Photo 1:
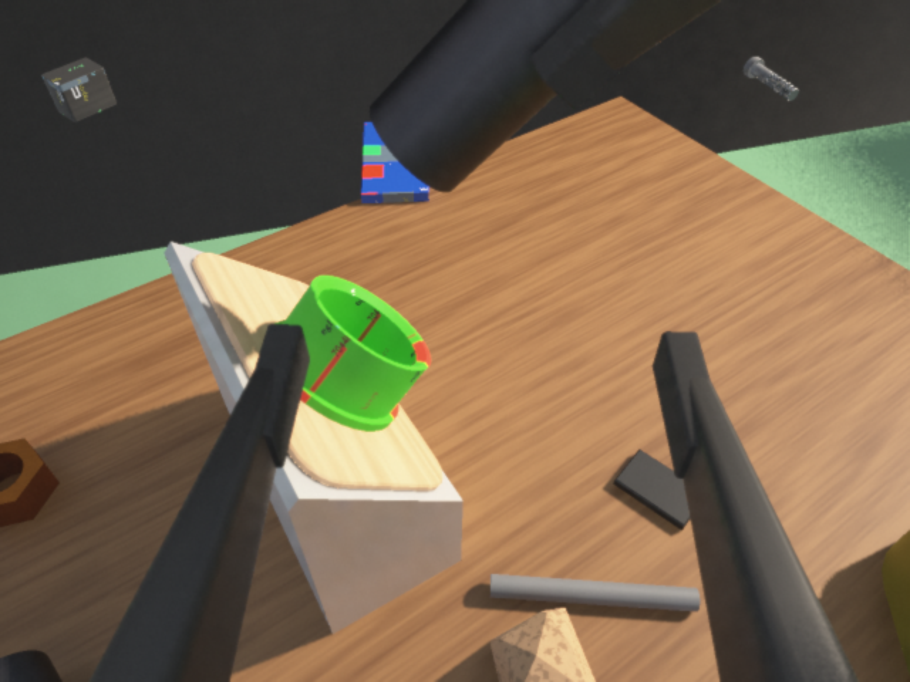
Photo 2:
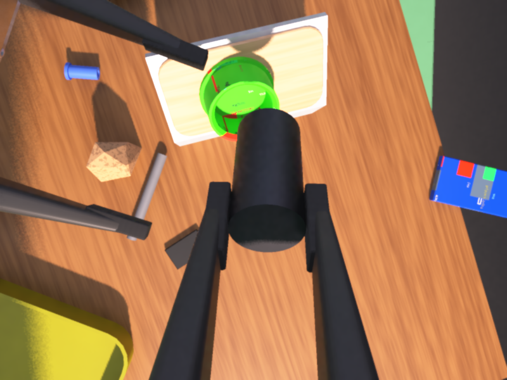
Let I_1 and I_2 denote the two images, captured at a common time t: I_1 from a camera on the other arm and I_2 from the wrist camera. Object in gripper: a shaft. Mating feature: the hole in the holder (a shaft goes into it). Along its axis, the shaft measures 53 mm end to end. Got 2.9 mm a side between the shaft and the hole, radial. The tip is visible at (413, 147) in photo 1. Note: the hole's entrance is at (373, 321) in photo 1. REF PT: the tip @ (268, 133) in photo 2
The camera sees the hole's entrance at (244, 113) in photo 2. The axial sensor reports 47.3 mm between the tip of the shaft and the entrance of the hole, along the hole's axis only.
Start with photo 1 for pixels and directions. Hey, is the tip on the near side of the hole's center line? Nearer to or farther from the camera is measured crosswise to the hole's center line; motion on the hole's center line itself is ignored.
yes
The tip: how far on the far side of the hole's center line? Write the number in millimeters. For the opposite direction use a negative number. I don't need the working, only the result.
-14
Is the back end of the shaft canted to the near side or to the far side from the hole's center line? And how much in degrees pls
near side, 13°
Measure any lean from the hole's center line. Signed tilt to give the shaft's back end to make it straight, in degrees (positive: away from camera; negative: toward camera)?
+13°
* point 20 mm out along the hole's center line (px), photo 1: (414, 267)
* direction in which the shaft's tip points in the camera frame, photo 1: [-0.70, 0.54, 0.46]
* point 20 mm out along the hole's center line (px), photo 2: (253, 135)
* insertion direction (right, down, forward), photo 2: [-0.24, -0.71, 0.66]
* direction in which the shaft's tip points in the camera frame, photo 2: [0.04, -0.73, 0.68]
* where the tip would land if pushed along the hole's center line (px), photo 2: (244, 77)
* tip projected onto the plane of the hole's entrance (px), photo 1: (307, 296)
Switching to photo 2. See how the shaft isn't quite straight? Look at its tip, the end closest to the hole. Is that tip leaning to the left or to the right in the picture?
Right
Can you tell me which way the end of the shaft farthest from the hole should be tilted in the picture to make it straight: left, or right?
Right
